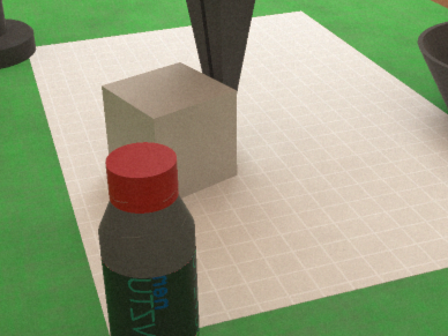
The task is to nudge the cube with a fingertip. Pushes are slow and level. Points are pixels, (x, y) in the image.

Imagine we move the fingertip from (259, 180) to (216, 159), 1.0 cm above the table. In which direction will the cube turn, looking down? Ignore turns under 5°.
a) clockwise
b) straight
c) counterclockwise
c

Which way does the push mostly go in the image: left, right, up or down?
left
